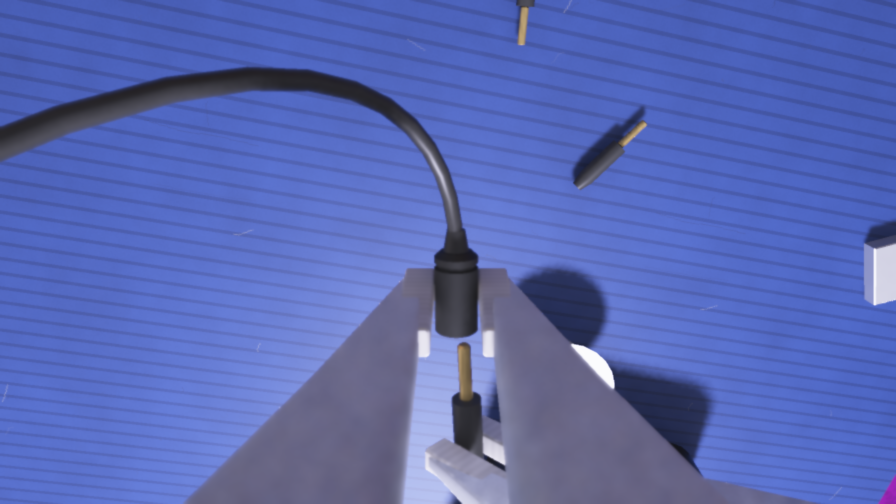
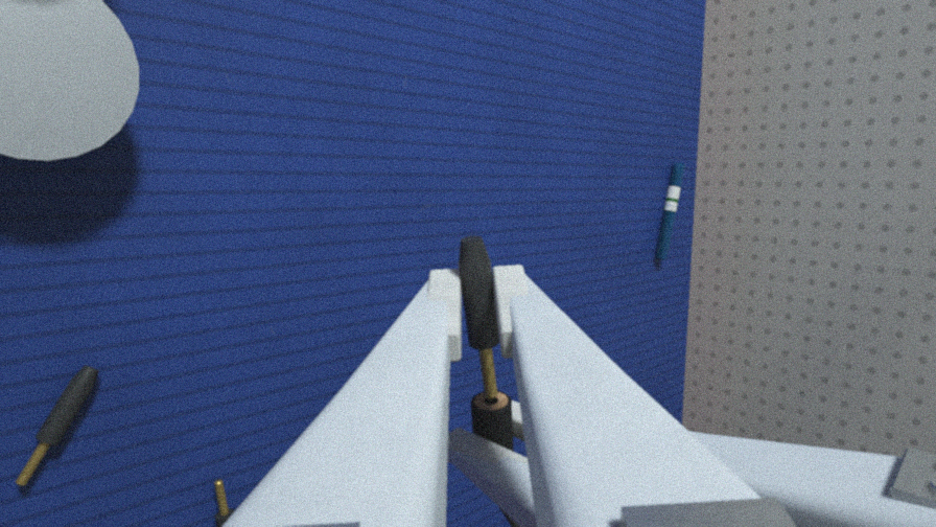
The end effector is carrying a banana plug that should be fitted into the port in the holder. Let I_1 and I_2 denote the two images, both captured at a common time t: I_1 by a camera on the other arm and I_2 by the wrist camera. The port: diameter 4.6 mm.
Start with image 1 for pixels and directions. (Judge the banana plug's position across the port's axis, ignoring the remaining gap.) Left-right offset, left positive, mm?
-2.1 mm
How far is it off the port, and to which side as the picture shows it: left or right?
2.1 mm to the right
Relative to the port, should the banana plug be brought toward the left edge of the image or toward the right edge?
It should be brought toward the left edge.
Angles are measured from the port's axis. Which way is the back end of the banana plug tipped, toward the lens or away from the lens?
Away from the lens
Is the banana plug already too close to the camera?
Yes
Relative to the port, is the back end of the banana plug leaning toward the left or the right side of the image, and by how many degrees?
Toward the right side, 2.5 degrees
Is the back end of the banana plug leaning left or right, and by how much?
Right, 2.5°
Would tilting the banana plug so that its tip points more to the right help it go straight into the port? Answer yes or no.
yes
